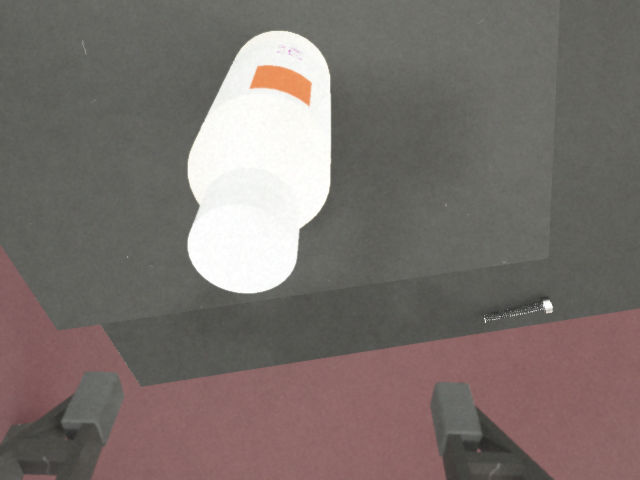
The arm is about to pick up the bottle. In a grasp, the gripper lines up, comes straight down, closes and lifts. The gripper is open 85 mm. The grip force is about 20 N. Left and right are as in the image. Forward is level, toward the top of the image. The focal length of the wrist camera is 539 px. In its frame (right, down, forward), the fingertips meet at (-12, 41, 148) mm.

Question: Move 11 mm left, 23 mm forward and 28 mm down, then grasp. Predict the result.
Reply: It slips out as the fingers close.
